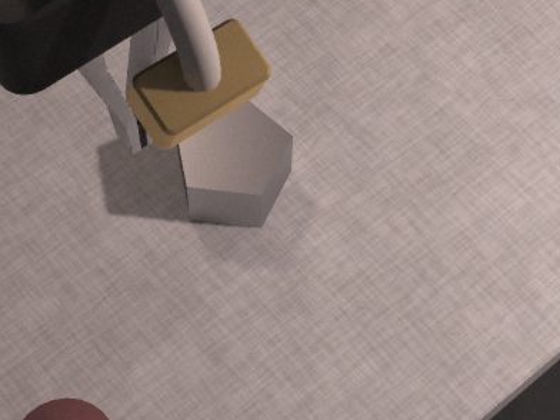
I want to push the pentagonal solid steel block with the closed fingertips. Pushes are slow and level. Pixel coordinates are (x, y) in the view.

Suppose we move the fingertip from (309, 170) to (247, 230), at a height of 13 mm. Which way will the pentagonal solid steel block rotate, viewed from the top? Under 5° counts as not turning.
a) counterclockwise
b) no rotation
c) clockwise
c
